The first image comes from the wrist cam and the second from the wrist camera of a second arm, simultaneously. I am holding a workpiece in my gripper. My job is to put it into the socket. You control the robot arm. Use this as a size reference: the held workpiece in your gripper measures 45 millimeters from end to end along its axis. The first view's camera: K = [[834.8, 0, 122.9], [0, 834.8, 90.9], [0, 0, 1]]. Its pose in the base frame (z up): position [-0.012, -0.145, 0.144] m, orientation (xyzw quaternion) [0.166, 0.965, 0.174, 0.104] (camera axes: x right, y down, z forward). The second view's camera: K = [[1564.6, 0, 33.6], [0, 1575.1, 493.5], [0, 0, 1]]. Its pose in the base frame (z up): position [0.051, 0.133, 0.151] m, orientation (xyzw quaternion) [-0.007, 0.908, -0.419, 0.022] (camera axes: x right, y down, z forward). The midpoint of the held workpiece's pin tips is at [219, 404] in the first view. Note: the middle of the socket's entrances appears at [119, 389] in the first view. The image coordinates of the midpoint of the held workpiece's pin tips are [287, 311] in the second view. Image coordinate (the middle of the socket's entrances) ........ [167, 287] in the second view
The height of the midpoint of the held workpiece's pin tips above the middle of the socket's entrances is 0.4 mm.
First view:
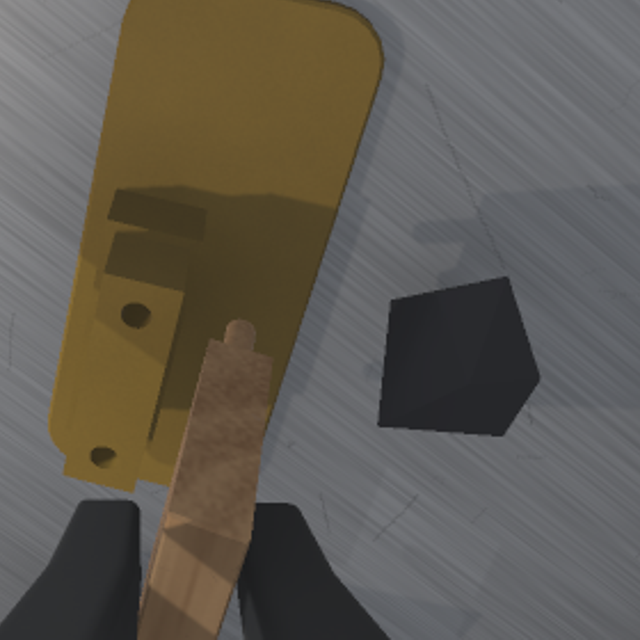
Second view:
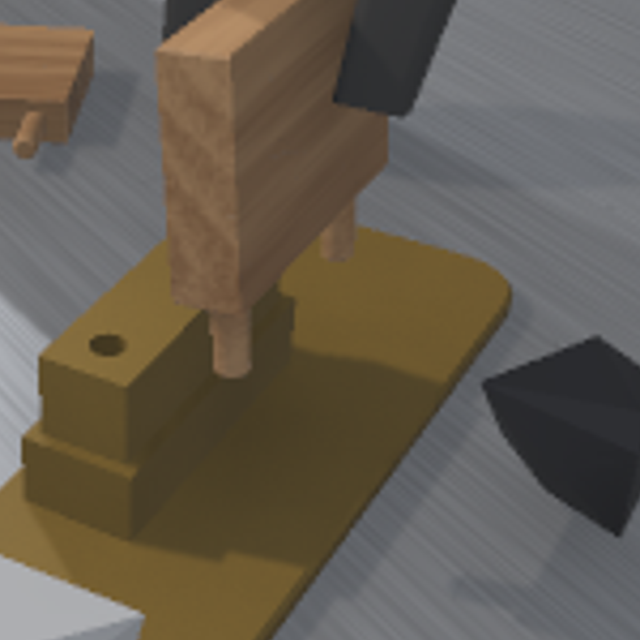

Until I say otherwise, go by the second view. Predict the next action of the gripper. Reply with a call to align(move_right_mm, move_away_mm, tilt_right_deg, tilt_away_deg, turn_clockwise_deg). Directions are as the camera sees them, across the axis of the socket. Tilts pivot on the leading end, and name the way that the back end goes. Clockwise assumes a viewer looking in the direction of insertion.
align(-16.8, 5.4, 5, -3, 0)
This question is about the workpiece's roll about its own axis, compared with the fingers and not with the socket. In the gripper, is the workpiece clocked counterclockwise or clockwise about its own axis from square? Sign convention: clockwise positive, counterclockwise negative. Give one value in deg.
12.2
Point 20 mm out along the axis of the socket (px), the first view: [100, 480]
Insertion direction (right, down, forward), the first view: [0.14, -0.37, 0.92]
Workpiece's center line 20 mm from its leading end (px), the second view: [285, 176]
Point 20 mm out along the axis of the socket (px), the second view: [171, 159]
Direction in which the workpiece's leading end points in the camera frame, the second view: [0.11, 0.79, 0.60]
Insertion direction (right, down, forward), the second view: [0.03, 0.76, 0.65]
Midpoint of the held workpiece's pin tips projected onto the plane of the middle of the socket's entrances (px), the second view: [287, 313]
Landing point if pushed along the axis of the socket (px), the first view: [219, 402]
